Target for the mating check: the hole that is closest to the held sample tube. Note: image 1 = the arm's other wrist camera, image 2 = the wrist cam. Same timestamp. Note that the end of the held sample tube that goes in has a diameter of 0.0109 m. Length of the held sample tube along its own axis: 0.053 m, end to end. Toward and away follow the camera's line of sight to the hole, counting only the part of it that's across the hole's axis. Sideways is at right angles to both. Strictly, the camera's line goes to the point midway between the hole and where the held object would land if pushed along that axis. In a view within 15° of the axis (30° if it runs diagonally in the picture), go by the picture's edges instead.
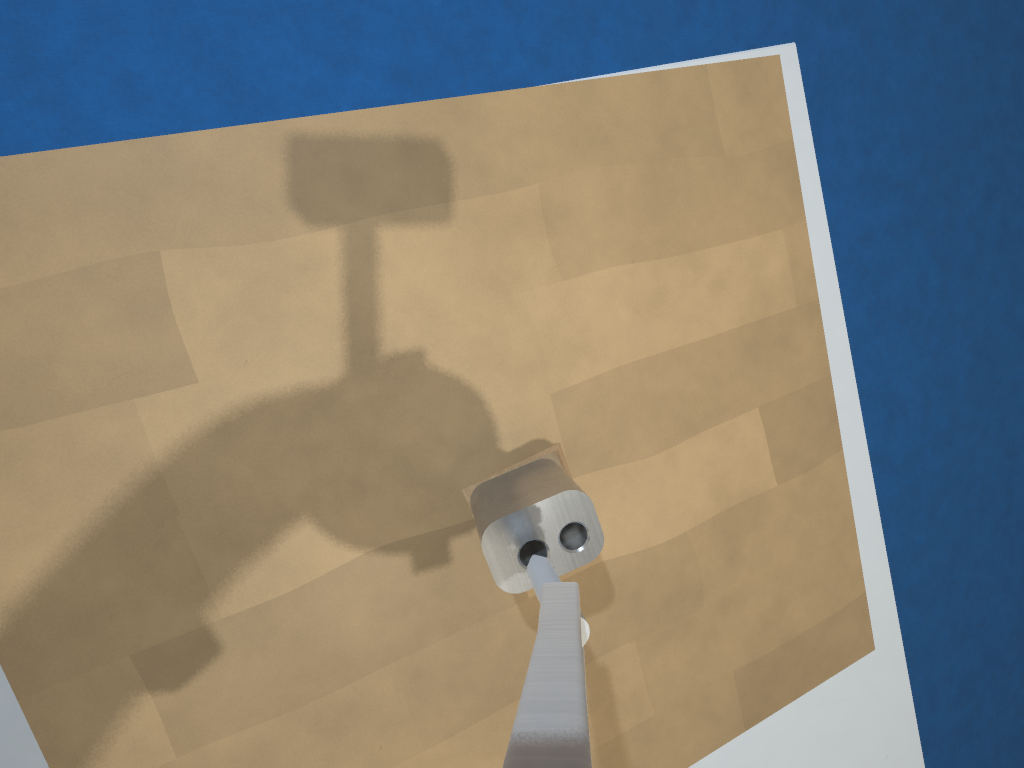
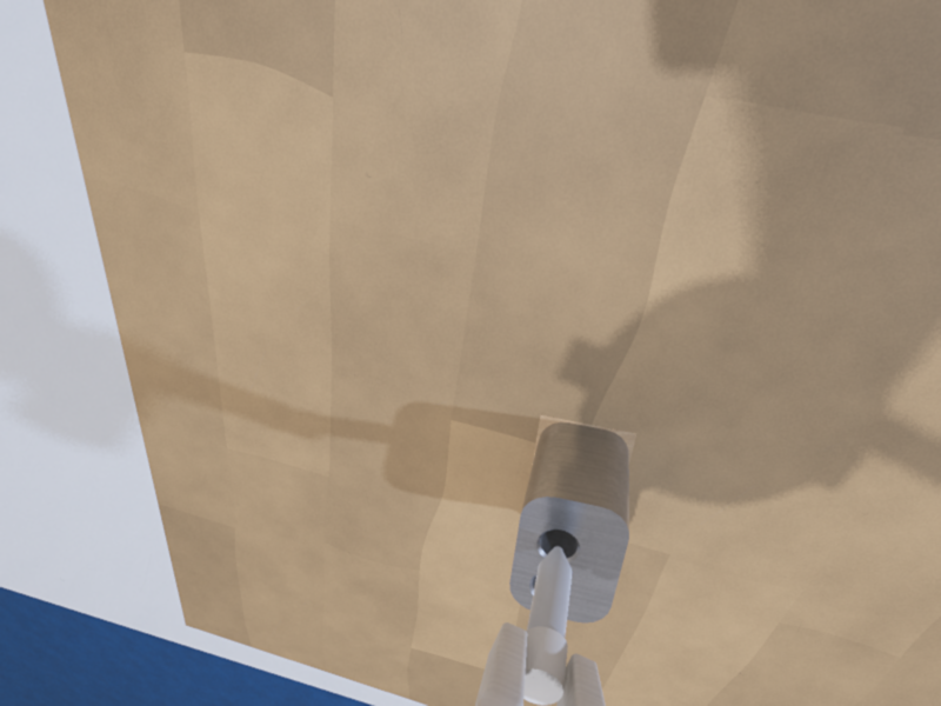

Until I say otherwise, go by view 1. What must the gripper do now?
It's lined up and straight, so guide it straight in.
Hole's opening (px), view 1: [534, 555]
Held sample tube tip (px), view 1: [534, 557]
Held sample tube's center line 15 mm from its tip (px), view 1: [542, 575]
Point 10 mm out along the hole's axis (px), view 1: [539, 566]
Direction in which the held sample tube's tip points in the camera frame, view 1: [-0.17, -0.12, 0.98]
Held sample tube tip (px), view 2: [558, 549]
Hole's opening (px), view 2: [558, 546]
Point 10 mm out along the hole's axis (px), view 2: [555, 567]
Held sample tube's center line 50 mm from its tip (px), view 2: [539, 678]
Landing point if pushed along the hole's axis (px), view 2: [558, 545]
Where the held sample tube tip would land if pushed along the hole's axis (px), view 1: [533, 555]
